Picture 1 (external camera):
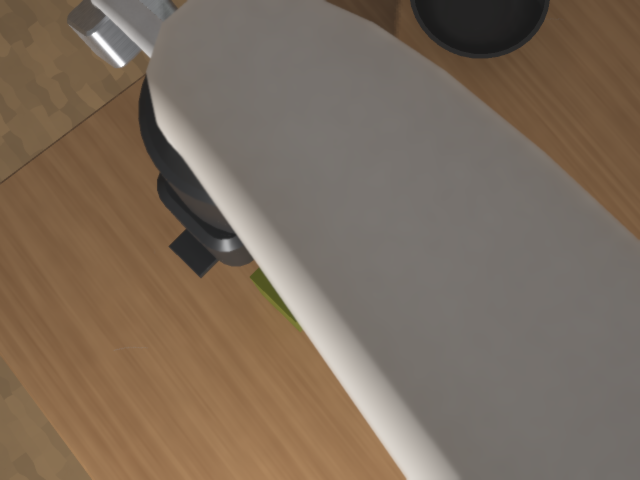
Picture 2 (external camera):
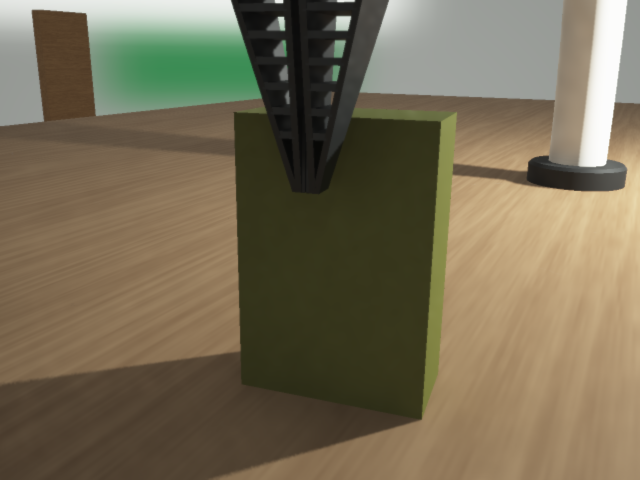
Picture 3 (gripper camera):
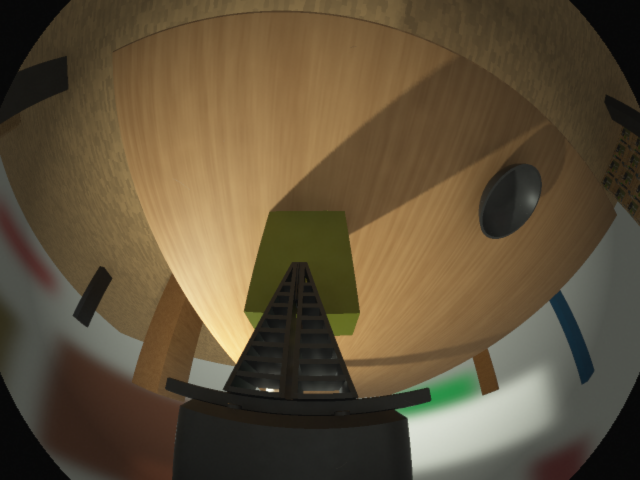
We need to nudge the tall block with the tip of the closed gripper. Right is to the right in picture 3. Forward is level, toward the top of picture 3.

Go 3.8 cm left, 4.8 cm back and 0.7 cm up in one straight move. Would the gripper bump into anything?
Yes.
